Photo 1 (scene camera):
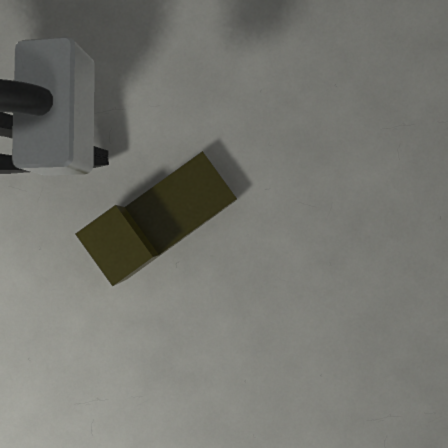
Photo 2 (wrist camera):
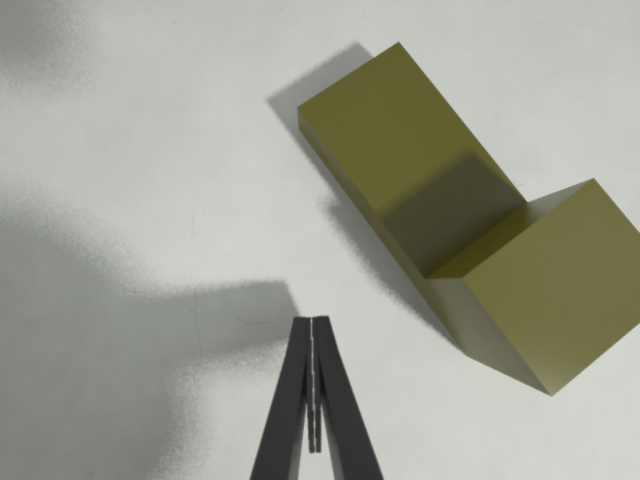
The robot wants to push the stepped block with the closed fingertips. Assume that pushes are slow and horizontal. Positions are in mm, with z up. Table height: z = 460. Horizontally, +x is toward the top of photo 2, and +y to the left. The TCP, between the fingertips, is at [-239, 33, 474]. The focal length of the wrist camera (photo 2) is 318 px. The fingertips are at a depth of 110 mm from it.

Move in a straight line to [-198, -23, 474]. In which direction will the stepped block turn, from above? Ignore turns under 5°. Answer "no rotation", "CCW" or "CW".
no rotation

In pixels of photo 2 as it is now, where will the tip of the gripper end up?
[464, 221]

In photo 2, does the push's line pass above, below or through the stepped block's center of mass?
Through it
